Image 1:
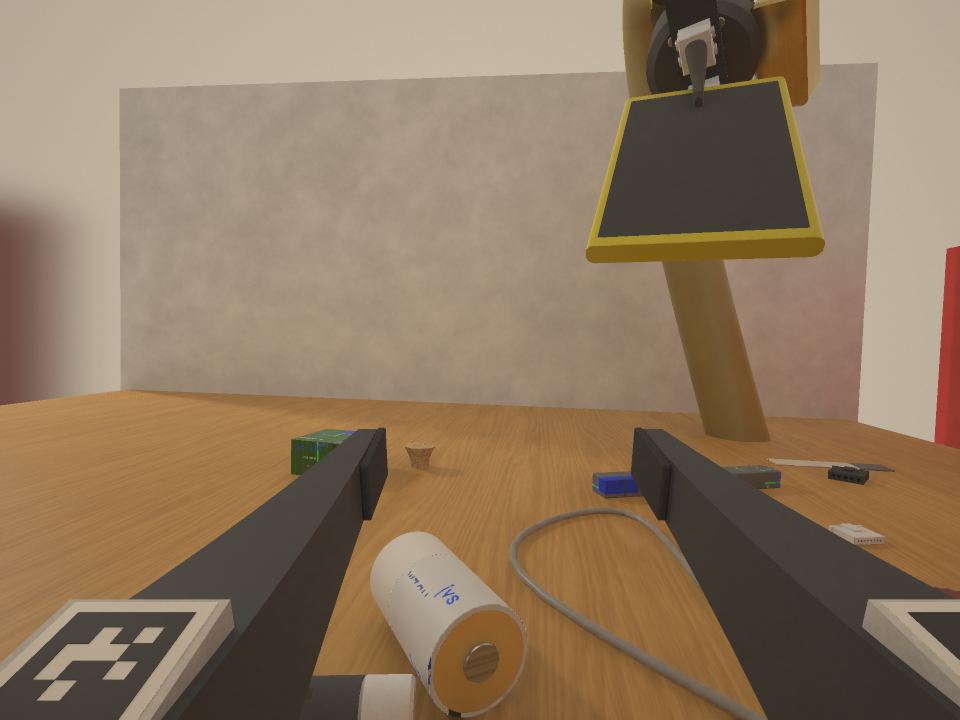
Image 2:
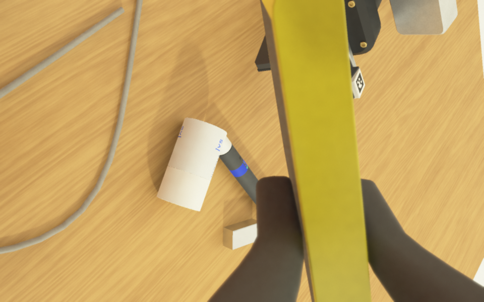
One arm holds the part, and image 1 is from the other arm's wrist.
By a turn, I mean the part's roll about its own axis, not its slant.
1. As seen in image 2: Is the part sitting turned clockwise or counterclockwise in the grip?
Counterclockwise
